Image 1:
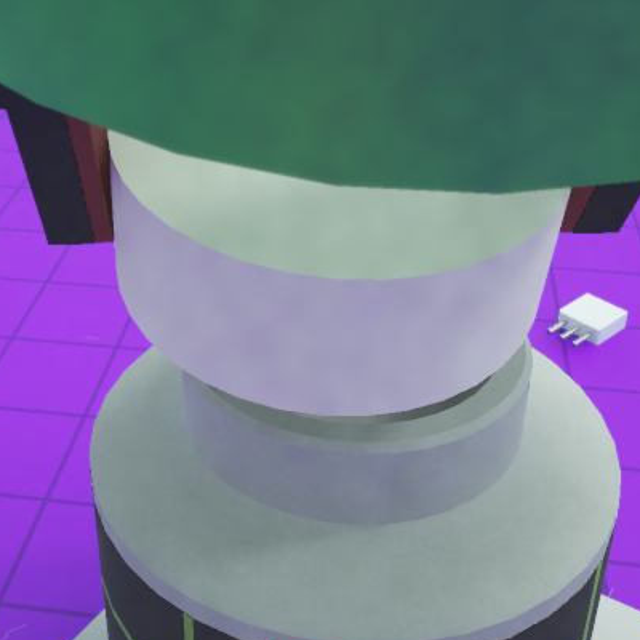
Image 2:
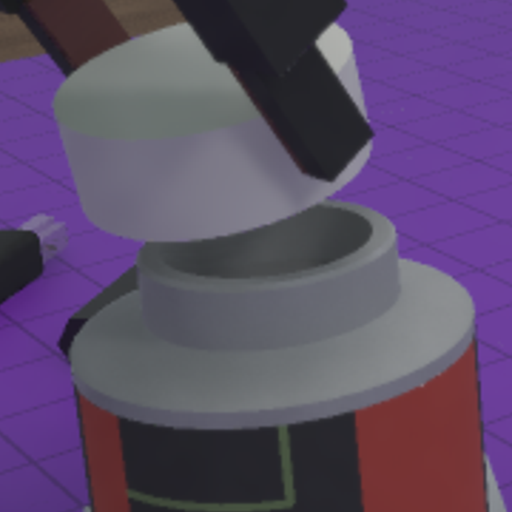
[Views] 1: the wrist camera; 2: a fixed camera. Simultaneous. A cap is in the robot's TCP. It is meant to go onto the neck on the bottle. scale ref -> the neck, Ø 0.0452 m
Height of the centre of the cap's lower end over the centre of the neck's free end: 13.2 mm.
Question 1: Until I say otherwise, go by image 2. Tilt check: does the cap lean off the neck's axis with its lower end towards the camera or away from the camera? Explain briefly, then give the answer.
If it were straight, the cap would be seen about 73° from end-on
It's seen about 65° from end-on
Its tail end leans 73 - 65 = 8° towards the camera, so its lower end points away from the camera
Final answer: away
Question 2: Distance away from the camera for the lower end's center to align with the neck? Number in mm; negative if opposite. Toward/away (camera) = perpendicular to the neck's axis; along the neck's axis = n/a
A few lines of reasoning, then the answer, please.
Image 2: lower end at (229, 169), neck at (267, 239)
Image 1: lower end at (326, 258), neck at (354, 332)
Let g be the gap along the axis, d the offset away from image 2's camera, and s the offset to the right in image 2
s ≈ -5.2 mm
In image 2 it looks 12.9 mm out along the axis: 0.94 g + 0.34 d = 12.9
In image 1 it looks -3.8 mm across the axis (right is positive): -0.88 d + 0.47 s = -3.8
Solving: g = 13.2 mm, d = 1.5 mm
Final answer: -1.5
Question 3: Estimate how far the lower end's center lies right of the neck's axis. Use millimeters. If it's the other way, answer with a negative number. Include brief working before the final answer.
Lower end at (229, 169), neck at (267, 239)
Gap along the axis ≈ 13.2 mm
Pushed straight on, it lands at (236, 240)
Its miss has a component of 30.4 px left
Scale that way ≈ 5.82 px/mm
Offset = 30.4 / 5.82 = 5.2 mm
Final answer: -5.2
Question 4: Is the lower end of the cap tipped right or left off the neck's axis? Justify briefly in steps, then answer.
Lower end at (229, 169)
10 mm back along its center line: (216, 118)
If it were straight, that would be at (223, 114)
The difference has a component of 7.4 px left
At about 5.97 px/mm, that's 7.4 / 5.97 = 1.2 mm
Its tail end leans asin(1.2 / 10) = 7° that way, so its lower end points right
Final answer: right
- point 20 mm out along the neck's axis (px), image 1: (360, 194)
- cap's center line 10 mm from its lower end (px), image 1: (332, 192)
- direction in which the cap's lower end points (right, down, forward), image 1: [-0.03, 0.77, 0.64]
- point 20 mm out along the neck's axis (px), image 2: (256, 131)
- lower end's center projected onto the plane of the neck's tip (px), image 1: (323, 348)
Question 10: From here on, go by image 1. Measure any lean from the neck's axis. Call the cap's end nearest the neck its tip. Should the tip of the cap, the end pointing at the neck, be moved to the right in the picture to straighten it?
Yes
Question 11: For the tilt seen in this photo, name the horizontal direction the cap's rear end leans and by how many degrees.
Right, 3°
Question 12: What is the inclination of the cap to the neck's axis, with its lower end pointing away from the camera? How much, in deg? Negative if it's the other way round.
10
